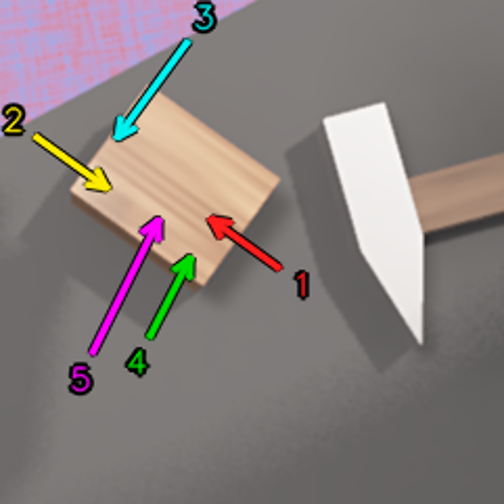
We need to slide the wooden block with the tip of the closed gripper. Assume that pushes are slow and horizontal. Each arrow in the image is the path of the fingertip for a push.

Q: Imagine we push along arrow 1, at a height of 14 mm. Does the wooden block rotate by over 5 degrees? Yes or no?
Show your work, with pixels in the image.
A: The push goes from (278, 267) to (211, 219).
In the image, it goes mostly left.
The center of mass is at (172, 191).
The push's line passes through the center of mass.
Pushing left, through the center of mass, slides it with almost no turn.
Answer: No
